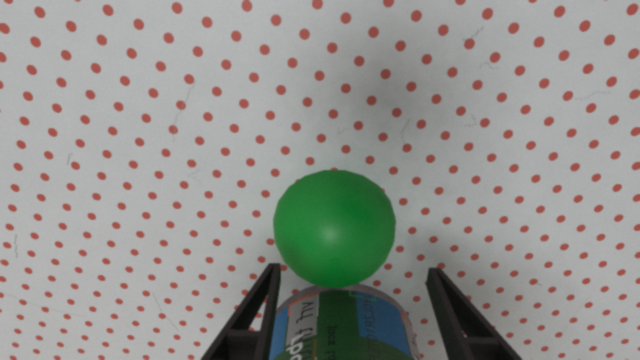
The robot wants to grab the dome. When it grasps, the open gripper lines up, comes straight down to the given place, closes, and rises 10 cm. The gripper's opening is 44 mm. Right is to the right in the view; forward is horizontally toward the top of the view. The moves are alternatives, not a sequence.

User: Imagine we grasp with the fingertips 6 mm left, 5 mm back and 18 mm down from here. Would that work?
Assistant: No

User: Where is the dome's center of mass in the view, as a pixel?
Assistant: (334, 237)

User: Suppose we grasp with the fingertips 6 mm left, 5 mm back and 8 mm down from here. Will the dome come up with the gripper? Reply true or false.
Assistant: false
